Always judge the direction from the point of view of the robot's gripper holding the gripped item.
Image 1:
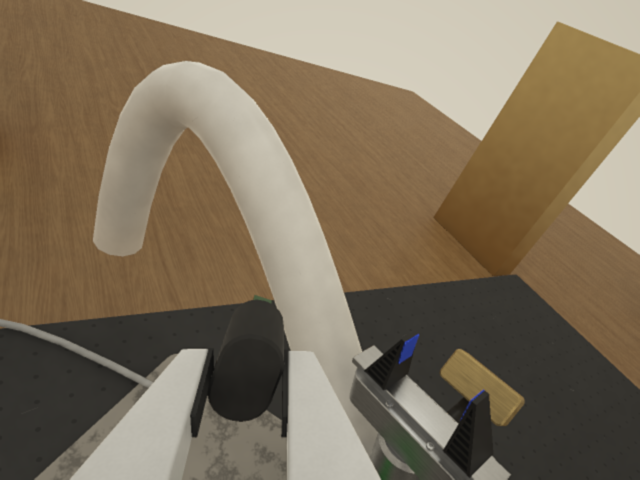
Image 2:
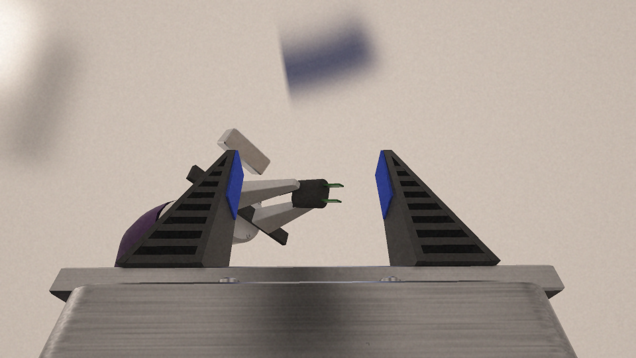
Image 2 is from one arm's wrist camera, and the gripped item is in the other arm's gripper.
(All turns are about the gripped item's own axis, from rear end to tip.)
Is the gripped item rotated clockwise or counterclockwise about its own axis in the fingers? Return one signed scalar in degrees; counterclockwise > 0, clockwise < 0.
-18

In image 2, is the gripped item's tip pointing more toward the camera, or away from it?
Toward

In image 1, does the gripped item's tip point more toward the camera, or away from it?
Away
